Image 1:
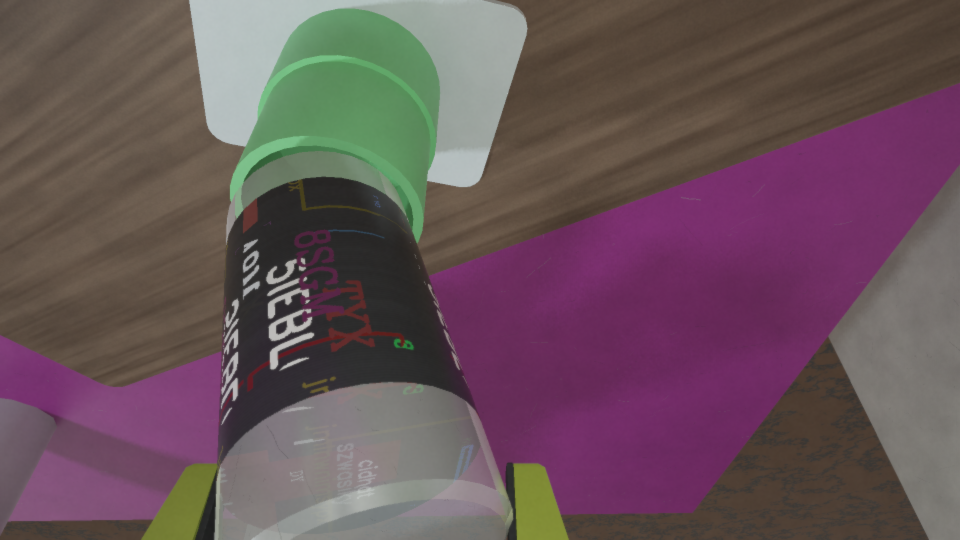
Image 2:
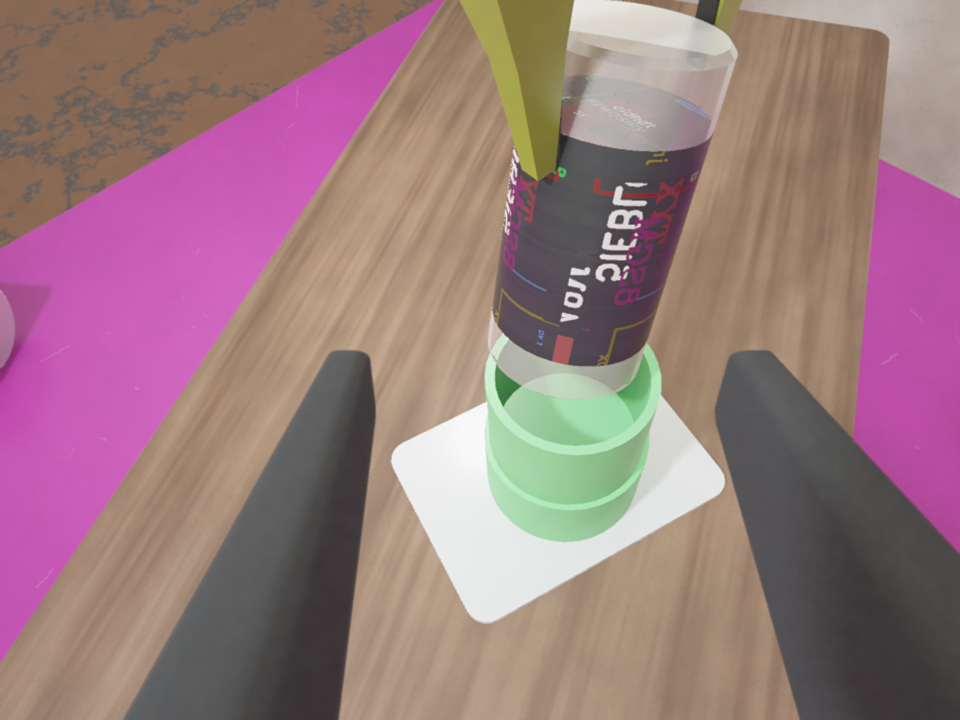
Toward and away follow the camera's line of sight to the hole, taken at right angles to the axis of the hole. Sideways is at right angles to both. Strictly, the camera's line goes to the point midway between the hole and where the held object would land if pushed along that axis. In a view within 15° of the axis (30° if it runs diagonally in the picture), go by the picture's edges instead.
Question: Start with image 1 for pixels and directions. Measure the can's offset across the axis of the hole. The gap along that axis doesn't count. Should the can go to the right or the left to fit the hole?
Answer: It should go to the right.
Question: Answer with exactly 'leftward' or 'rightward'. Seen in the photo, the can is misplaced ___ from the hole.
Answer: leftward
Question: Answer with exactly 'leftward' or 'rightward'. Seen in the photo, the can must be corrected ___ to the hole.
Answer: rightward
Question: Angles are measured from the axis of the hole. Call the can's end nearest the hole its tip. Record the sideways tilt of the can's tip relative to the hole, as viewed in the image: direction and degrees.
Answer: Left, 13.5°
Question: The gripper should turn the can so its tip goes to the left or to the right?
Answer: So the tip goes to the right.
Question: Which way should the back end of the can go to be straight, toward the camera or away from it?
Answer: Away from the camera, by 12.8°.
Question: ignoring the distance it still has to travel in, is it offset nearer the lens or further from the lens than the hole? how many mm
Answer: nearer the lens, 4.5 mm
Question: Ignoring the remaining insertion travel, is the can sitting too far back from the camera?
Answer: No.
